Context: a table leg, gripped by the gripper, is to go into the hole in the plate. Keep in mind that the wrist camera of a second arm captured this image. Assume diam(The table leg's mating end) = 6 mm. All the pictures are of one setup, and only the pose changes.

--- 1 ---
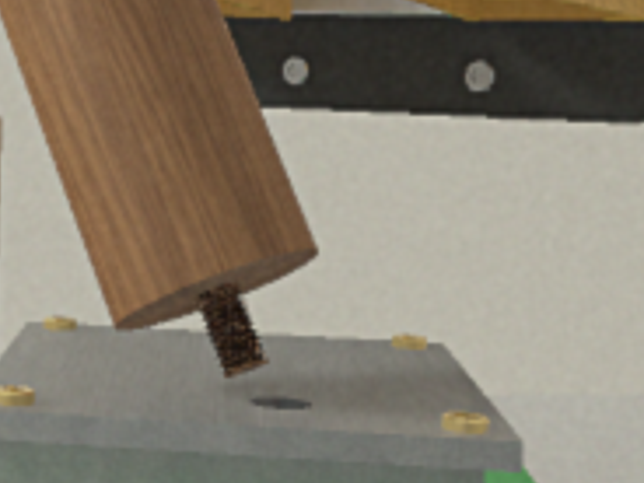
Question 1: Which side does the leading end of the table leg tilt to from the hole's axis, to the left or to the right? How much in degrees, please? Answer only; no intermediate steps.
24 degrees right
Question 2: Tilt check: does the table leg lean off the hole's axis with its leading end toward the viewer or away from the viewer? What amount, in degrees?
15 degrees toward

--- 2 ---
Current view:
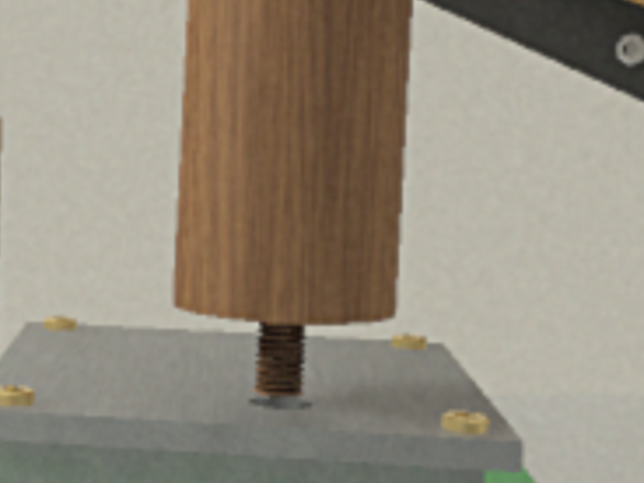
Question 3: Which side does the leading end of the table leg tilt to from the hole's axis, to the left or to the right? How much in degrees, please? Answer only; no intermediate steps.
0 degrees
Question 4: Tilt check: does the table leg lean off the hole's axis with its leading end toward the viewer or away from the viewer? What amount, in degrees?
0 degrees

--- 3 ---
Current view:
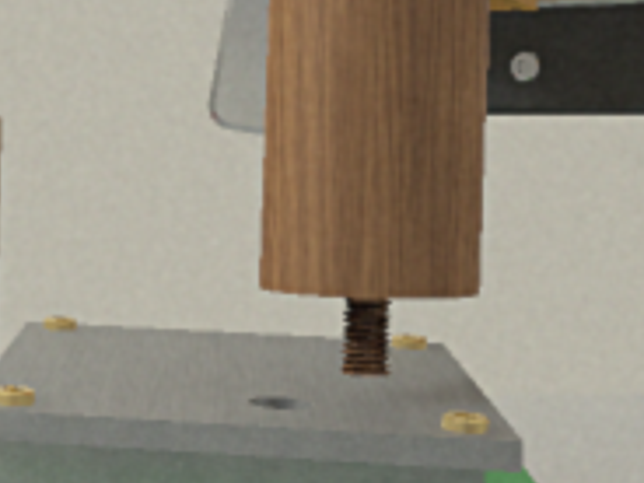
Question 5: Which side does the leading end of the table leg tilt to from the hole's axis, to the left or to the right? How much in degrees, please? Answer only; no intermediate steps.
2 degrees right
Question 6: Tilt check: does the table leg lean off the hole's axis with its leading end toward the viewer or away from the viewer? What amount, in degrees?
3 degrees toward

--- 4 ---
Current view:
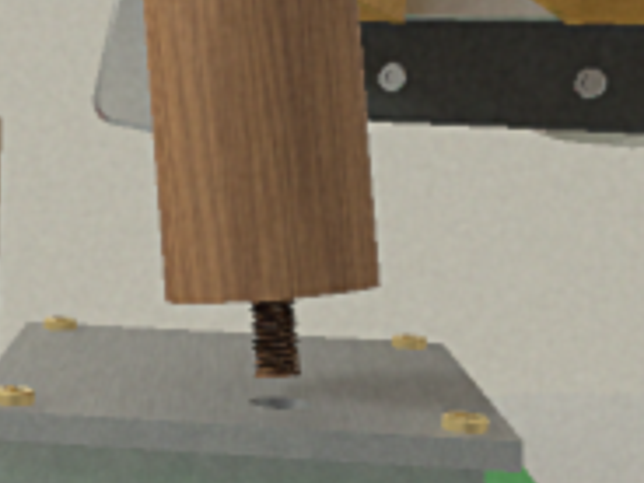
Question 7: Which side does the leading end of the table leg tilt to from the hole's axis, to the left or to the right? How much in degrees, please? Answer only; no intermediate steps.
7 degrees right
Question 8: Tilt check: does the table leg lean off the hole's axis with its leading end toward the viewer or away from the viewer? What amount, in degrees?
3 degrees toward

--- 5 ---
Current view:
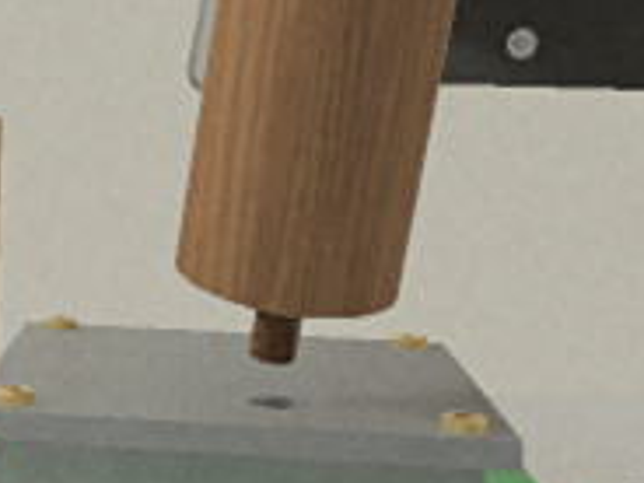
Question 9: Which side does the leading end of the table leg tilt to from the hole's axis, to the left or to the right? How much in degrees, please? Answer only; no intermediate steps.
6 degrees left
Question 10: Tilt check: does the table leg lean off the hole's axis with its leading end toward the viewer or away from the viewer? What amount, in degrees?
13 degrees away

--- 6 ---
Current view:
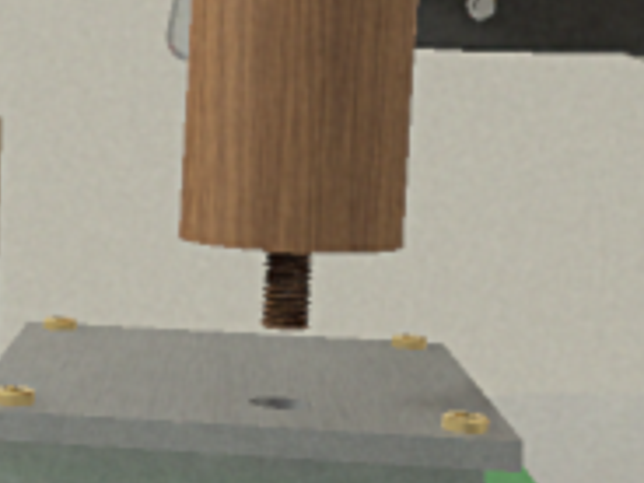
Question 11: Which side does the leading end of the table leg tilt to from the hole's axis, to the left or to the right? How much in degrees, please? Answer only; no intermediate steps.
0 degrees
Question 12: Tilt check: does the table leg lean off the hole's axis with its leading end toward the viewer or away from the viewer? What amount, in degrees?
0 degrees

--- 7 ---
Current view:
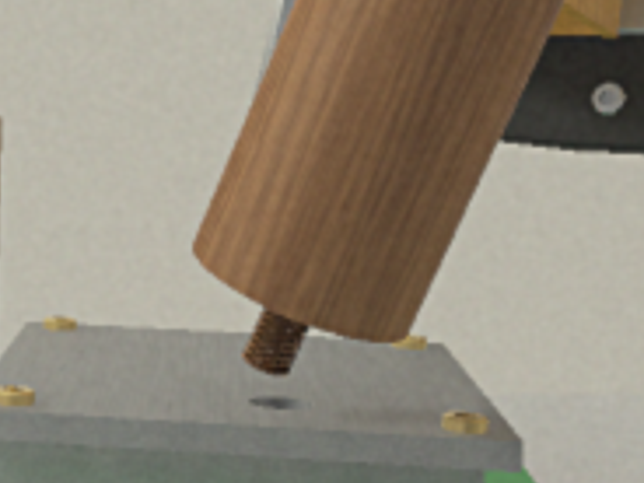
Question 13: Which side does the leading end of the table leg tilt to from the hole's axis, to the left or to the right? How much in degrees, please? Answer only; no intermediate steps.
19 degrees left
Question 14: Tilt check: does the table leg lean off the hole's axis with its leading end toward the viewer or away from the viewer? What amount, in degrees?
10 degrees away
